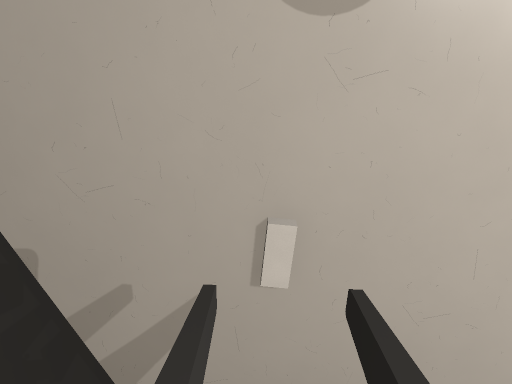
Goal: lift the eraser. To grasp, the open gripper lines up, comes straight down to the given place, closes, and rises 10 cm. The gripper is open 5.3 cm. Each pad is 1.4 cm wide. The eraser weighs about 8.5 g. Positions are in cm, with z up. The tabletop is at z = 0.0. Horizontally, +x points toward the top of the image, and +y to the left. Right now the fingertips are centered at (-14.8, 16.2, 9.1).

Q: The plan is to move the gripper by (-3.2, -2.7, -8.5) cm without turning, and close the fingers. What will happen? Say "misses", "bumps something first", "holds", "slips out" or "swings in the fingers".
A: bumps something first

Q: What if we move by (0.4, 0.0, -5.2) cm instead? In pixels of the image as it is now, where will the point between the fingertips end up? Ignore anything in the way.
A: (276, 232)

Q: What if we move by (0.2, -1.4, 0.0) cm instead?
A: (315, 293)
